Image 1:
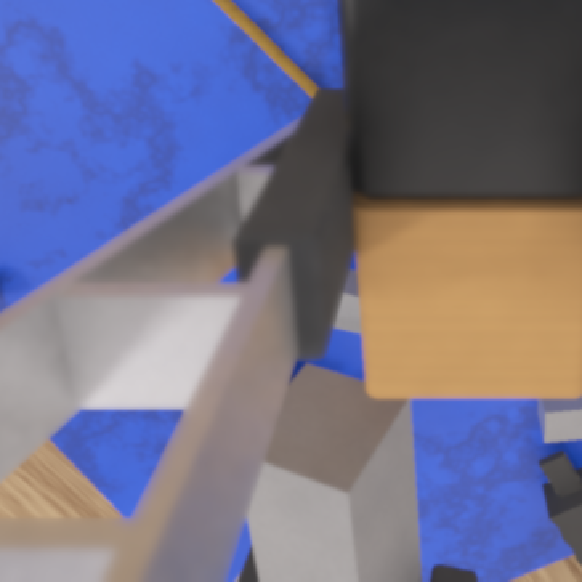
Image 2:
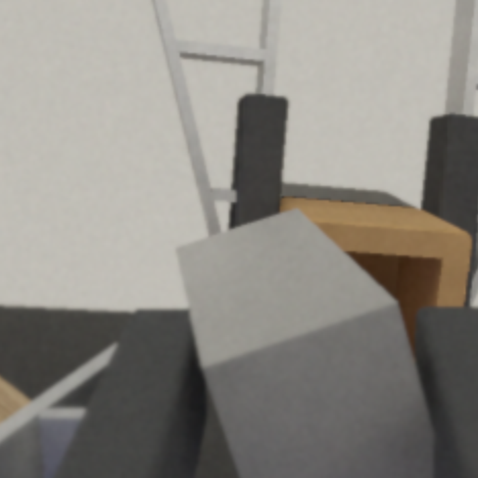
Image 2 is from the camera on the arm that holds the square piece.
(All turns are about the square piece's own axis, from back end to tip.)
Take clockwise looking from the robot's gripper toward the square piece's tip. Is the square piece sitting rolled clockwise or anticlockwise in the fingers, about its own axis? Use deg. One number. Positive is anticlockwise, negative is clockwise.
16
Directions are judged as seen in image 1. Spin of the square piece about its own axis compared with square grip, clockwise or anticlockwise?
Clockwise
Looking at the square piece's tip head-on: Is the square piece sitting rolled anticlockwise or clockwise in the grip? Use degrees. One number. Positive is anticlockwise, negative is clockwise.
-16
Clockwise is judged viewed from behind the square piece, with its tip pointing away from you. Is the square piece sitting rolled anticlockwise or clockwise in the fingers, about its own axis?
Anticlockwise
